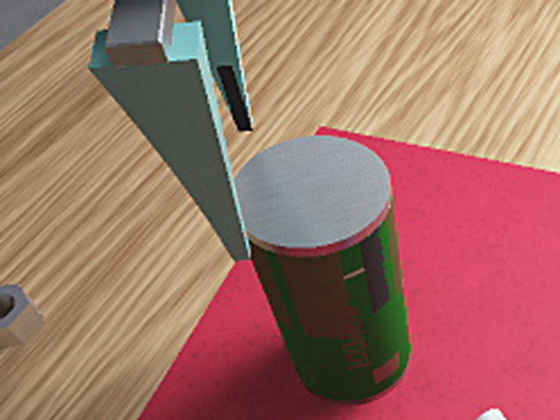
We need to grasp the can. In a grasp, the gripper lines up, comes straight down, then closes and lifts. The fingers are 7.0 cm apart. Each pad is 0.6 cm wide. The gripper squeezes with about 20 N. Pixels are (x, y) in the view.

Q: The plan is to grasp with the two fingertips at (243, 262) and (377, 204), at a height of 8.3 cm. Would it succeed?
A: Yes.
